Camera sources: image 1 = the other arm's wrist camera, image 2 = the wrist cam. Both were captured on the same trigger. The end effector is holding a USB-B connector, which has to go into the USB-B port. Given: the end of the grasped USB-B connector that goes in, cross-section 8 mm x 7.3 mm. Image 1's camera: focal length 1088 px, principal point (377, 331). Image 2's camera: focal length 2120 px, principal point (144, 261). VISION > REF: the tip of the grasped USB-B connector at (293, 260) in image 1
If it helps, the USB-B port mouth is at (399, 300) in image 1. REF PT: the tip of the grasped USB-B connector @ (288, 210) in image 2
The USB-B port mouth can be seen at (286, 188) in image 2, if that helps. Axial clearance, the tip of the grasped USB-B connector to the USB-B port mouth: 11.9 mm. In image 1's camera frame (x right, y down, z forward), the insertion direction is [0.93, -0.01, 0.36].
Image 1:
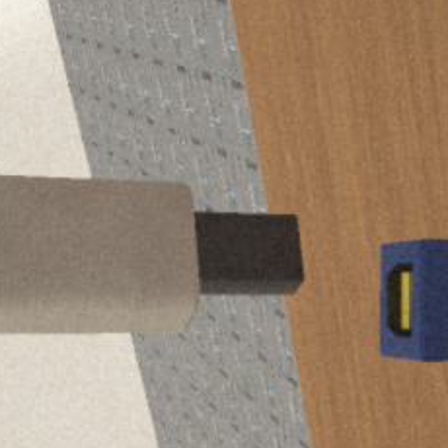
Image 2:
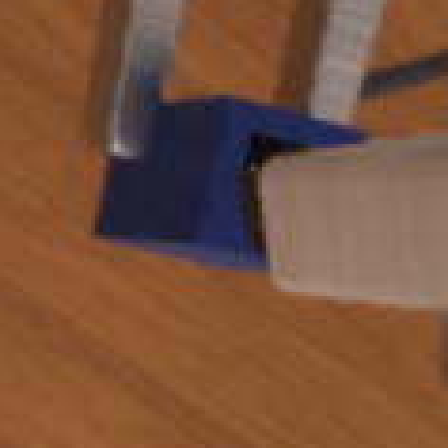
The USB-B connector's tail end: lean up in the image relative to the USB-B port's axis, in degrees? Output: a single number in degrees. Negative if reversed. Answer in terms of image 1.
0.0
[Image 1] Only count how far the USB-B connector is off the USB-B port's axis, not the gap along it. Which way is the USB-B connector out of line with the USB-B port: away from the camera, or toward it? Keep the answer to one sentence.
It is out of line away from the camera.
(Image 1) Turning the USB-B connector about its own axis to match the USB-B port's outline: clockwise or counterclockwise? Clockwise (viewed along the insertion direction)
Clockwise
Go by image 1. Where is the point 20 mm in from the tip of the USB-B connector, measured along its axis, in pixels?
(113, 257)
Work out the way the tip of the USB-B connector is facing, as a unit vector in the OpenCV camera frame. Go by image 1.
[0.93, -0.01, 0.36]
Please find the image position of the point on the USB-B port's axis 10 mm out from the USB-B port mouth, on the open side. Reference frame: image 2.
(336, 188)
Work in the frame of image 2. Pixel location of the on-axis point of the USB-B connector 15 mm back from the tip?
(372, 213)
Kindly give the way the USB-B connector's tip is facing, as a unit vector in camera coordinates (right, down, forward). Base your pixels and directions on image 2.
[-0.34, -0.03, 0.94]
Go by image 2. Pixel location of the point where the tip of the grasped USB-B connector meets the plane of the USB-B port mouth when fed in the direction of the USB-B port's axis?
(231, 209)
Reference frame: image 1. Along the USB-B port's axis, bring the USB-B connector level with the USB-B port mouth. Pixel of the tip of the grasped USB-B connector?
(390, 262)
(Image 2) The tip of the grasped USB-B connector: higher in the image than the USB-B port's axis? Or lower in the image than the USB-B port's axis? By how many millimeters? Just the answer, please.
1.9 mm lower
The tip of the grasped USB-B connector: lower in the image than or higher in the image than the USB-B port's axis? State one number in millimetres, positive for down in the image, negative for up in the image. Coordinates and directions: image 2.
+1.9
